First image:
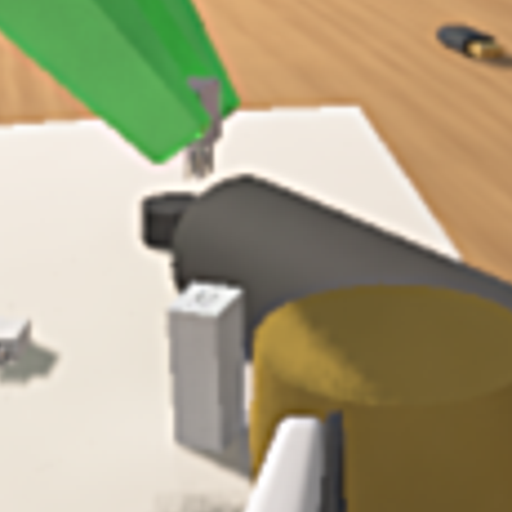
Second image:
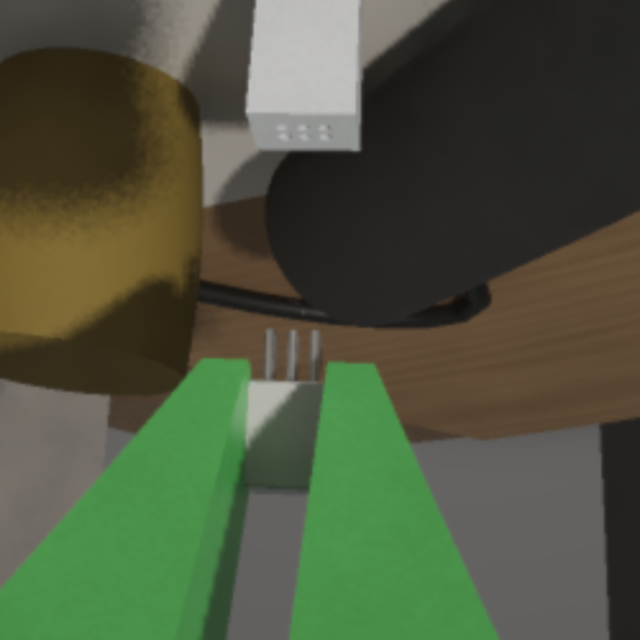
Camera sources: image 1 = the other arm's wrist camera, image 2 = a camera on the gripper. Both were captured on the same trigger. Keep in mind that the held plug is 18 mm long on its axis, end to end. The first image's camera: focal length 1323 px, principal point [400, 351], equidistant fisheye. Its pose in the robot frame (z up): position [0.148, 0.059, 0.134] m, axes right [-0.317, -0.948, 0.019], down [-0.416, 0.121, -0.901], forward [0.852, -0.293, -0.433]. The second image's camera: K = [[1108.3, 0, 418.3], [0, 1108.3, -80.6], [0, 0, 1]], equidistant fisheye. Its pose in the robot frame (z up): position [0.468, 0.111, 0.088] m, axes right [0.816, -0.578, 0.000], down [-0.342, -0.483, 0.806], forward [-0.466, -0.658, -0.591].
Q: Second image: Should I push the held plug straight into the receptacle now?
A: Yes. It's lined up and straight, so push it straight in.
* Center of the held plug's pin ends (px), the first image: [199, 176]
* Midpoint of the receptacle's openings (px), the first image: [204, 299]
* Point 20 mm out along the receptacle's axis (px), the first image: [200, 203]
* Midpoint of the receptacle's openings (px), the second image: [304, 132]
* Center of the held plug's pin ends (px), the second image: [293, 333]
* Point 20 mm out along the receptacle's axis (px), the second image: [296, 288]
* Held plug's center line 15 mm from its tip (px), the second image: [288, 462]
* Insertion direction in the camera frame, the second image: [0.00, -0.81, 0.59]
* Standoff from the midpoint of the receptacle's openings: 26 mm
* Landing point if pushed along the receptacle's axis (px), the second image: [303, 132]
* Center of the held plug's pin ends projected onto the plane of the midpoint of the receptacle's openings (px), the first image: [204, 299]
